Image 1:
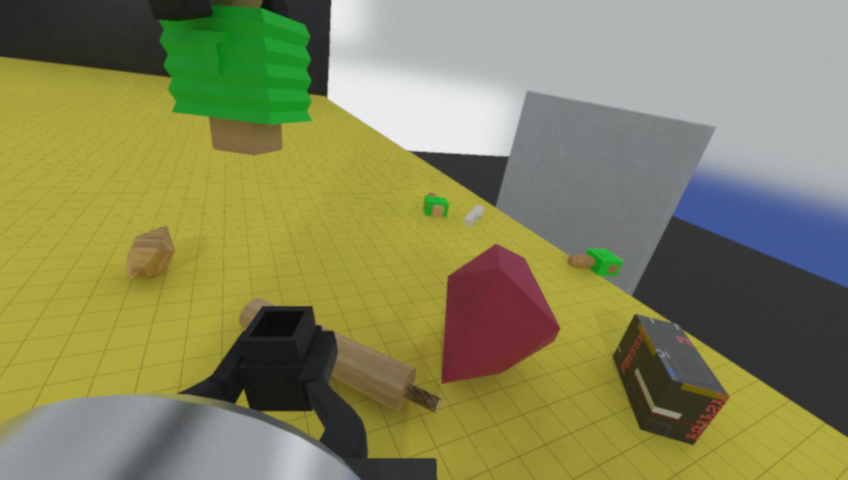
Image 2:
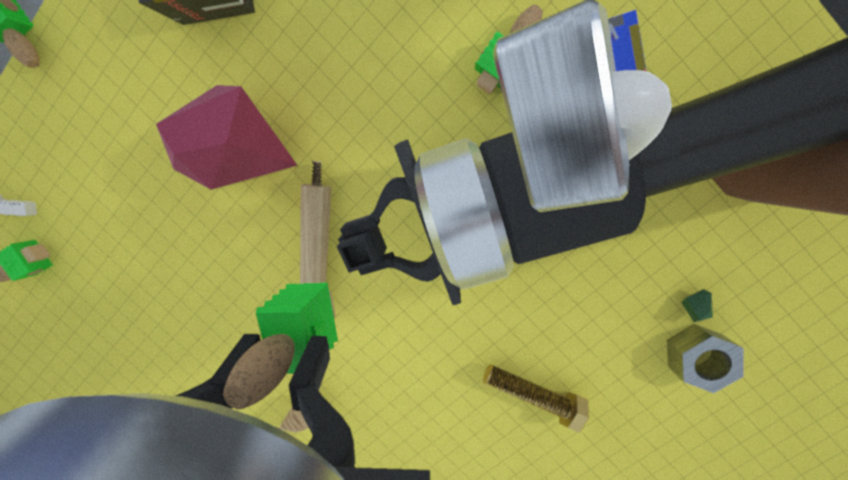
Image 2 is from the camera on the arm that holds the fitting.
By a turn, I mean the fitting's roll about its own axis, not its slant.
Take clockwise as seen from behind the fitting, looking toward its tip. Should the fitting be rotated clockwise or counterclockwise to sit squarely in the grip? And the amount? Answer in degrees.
Clockwise, 7 degrees

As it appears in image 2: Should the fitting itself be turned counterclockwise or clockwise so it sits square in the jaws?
Clockwise

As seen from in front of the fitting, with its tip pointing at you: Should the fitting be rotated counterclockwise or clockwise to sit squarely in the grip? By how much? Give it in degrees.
Counterclockwise, 7 degrees

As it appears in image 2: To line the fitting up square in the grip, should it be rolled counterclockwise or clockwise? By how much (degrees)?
Clockwise, 7 degrees
